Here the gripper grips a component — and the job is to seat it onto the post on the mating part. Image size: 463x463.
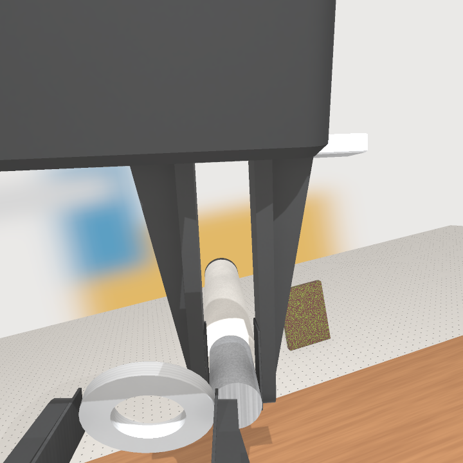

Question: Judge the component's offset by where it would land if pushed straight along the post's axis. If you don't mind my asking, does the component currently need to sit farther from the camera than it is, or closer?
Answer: farther
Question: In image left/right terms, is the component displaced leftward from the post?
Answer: Yes
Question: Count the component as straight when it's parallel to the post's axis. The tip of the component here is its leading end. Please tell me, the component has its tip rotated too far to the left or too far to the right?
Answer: Too far to the left.
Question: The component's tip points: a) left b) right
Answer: a
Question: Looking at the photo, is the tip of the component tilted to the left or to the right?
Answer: To the left.
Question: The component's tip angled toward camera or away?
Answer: toward
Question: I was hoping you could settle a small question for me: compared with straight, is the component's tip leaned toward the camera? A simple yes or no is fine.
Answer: Yes
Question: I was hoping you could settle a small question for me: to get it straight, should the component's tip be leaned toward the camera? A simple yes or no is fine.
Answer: No
